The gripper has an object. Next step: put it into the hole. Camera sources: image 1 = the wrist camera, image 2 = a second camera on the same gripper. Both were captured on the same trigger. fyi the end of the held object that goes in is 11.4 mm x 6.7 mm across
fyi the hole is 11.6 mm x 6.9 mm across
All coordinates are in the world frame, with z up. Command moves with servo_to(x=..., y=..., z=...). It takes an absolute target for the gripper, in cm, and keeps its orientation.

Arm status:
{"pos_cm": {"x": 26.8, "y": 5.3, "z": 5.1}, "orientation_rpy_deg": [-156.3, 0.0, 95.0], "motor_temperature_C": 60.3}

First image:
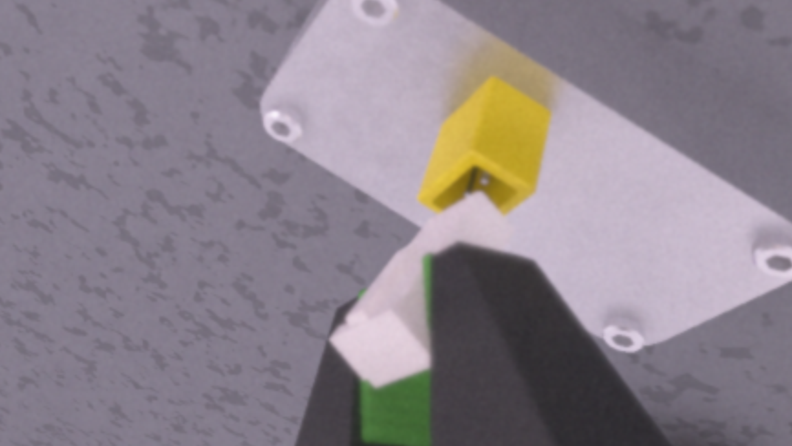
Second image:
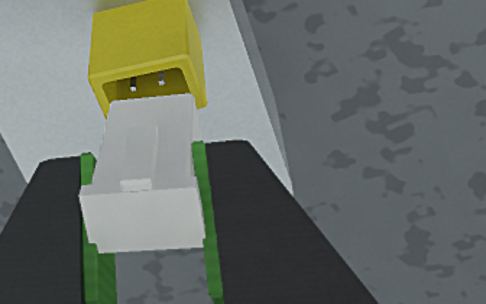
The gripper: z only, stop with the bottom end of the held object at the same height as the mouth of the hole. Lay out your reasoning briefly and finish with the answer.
Now at {"x": 26.8, "y": 5.3, "z": 5.1}
Move by {"x": 0.0, "y": 0.0, "z": -0.5}
x: 26.8 + 0.0 = 26.8
y: 5.3 + 0.0 = 5.3
z: 5.1 - 0.5 = 4.6
Answer: servo_to(x=26.8, y=5.3, z=4.6)
